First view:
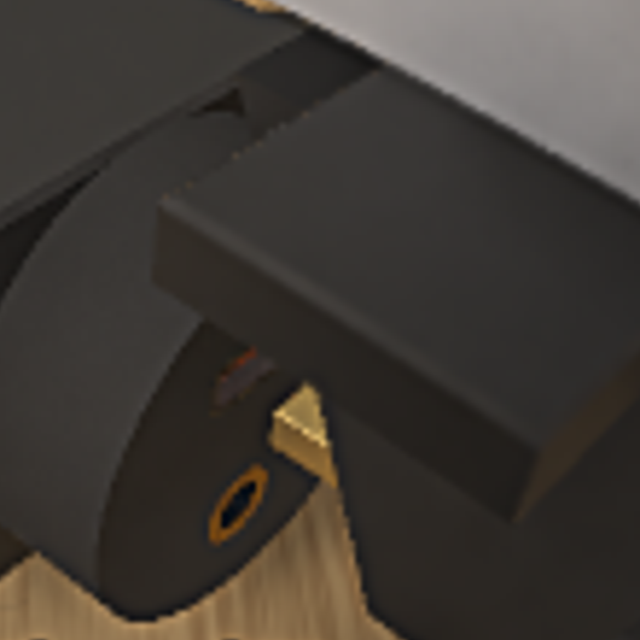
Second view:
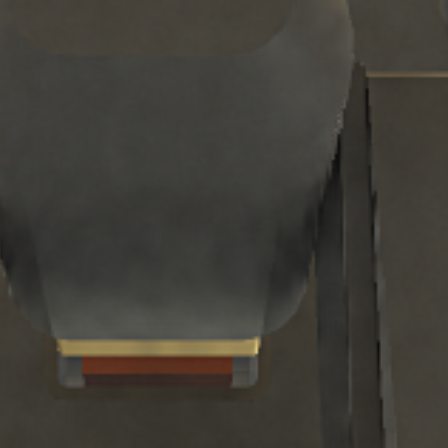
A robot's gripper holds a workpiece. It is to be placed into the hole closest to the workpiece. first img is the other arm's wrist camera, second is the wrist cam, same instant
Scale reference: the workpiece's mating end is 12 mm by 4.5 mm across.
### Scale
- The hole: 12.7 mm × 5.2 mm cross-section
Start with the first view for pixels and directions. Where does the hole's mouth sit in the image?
(259, 360)

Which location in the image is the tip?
(310, 394)

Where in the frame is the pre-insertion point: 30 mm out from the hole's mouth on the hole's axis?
(511, 531)

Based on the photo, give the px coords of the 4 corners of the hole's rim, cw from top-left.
(220, 373), (303, 311), (296, 348), (215, 412)

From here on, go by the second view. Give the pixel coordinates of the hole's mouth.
(157, 345)

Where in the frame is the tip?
(158, 319)

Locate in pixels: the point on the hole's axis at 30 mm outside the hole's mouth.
(156, 196)

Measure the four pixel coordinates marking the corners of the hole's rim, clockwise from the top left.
(59, 305), (256, 305), (258, 386), (57, 386)

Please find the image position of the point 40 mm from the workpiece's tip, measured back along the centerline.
(152, 79)

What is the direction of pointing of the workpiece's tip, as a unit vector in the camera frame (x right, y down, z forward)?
[0.01, 0.43, 0.90]

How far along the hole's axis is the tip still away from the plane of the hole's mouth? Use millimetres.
6.4 mm

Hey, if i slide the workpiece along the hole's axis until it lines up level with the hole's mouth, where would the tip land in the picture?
(158, 345)

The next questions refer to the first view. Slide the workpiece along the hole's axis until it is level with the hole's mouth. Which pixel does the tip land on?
(259, 361)
